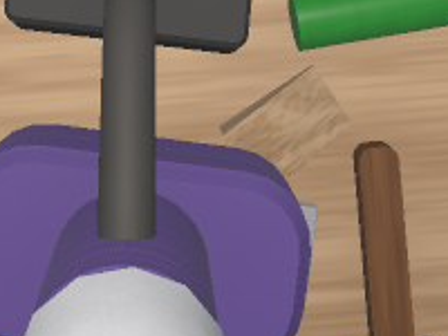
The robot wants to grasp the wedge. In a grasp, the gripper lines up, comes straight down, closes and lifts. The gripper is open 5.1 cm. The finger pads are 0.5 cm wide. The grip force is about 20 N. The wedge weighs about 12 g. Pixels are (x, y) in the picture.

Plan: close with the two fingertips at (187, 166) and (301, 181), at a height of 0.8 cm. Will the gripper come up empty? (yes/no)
yes
